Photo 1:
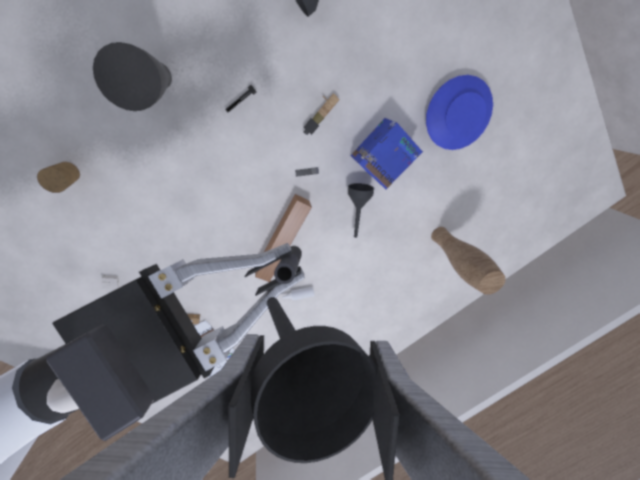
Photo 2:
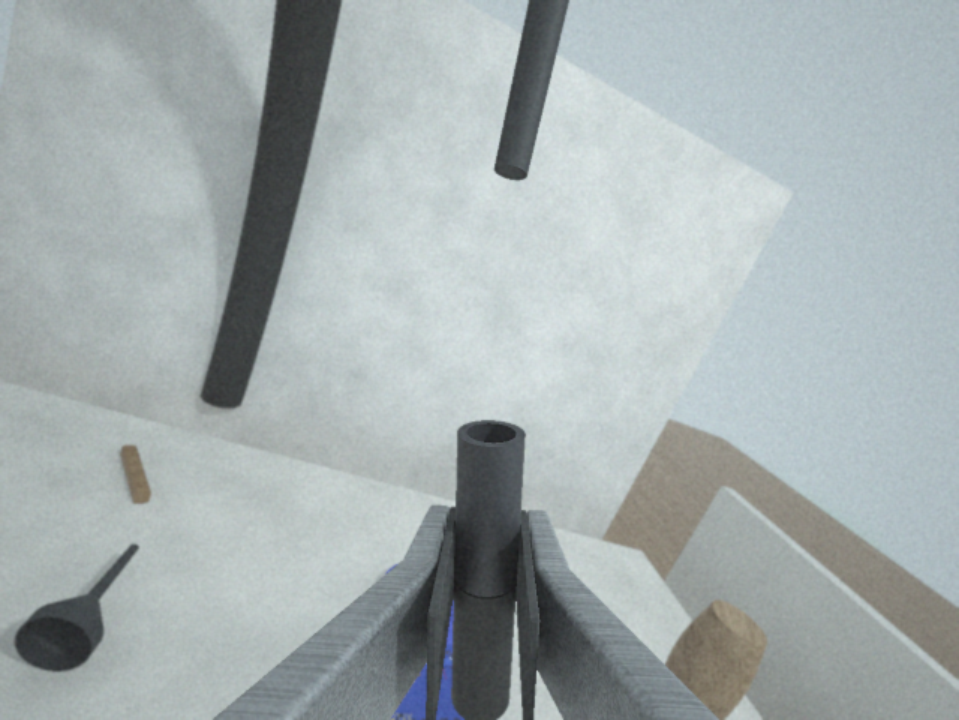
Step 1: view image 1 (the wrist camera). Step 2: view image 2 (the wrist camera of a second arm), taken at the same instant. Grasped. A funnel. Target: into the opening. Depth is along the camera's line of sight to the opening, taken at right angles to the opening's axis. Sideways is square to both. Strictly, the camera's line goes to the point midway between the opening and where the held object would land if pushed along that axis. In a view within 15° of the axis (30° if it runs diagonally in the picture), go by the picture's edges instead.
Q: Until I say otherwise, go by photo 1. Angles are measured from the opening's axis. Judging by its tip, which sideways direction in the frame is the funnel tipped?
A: Left
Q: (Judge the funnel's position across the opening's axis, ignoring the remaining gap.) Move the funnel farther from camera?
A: No
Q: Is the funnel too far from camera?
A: Yes
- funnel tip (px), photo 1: (272, 302)
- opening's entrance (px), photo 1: (284, 273)
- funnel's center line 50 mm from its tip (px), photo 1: (297, 353)
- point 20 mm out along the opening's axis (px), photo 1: (280, 282)
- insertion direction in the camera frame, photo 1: [0.02, -0.16, 0.99]
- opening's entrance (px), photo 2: (491, 432)
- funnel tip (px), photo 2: (510, 172)
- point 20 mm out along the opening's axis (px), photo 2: (495, 334)
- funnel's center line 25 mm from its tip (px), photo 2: (541, 34)
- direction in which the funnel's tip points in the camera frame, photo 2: [-0.22, 0.98, -0.03]
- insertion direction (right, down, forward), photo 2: [-0.03, 0.97, 0.25]
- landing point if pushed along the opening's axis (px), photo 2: (498, 434)
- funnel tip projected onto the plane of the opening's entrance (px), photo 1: (284, 276)
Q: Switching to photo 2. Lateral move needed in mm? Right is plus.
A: -1 mm
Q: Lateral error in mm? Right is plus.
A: 1 mm
